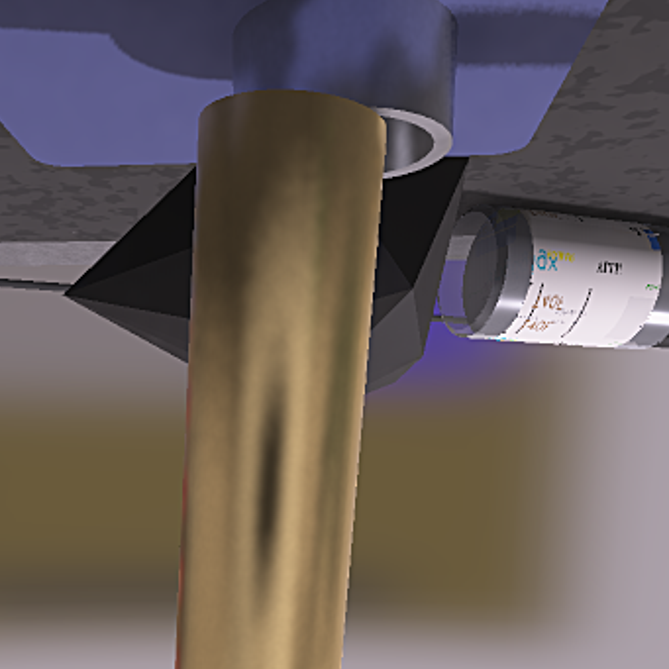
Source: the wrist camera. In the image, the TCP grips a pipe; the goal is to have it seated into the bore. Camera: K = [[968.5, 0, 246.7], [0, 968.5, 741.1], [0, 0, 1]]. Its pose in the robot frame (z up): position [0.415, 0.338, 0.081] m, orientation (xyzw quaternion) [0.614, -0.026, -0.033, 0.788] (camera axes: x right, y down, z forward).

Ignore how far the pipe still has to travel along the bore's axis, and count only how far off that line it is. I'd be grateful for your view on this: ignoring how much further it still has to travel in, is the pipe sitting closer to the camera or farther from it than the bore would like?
closer
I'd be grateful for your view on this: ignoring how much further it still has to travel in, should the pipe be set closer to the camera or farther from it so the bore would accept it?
farther
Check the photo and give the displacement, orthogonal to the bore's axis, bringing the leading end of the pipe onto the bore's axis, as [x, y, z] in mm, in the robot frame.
[4.9, -8.6, 0.0]
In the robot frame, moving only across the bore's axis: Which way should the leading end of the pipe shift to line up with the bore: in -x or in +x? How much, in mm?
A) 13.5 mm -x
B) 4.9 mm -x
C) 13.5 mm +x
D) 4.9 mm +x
D
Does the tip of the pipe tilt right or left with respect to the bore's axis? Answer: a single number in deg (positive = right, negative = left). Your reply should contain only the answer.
3.5
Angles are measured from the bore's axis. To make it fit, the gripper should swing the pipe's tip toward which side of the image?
Left
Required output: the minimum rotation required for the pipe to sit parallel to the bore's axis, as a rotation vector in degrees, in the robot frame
[0, 3, 0]
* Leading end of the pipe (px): (292, 128)
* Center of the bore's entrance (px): (341, 148)
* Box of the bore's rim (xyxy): [250, 114, 434, 177]
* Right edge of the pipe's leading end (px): (386, 132)
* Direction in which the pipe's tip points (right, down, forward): [0.06, -0.97, -0.24]
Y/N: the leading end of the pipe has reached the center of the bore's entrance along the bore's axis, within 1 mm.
Yes
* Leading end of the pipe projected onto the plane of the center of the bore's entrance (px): (292, 120)
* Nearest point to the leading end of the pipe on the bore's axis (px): (341, 156)
